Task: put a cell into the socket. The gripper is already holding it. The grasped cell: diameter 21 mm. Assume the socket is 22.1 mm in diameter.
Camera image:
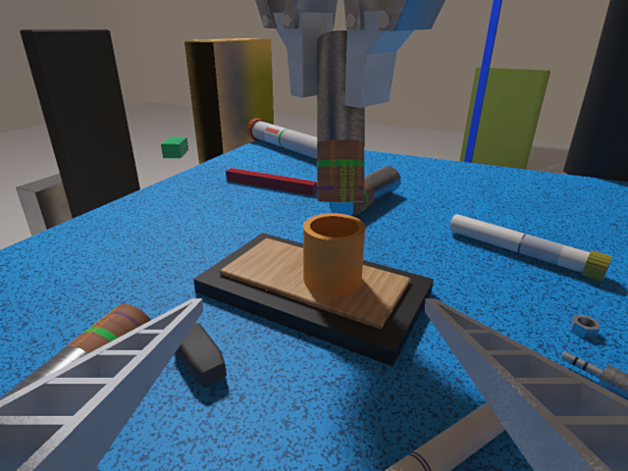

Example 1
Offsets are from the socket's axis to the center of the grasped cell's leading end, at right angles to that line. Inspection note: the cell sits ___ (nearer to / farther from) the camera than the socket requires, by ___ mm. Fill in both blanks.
Farther from, 4.9 mm

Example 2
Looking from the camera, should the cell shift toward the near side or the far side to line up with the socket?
Near side

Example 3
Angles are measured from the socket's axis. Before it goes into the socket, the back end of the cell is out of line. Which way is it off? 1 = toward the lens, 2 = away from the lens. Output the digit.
2

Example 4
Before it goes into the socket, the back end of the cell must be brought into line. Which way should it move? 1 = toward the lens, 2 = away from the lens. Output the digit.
1

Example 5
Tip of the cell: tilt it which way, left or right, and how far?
2° to the left

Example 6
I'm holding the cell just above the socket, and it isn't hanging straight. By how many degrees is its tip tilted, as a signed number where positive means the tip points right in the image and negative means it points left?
2°

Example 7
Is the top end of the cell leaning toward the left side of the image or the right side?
Left side

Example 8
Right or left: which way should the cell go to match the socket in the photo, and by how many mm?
Left, 2.4 mm

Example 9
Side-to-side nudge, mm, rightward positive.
-2.4 mm

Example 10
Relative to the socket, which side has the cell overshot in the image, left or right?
Right
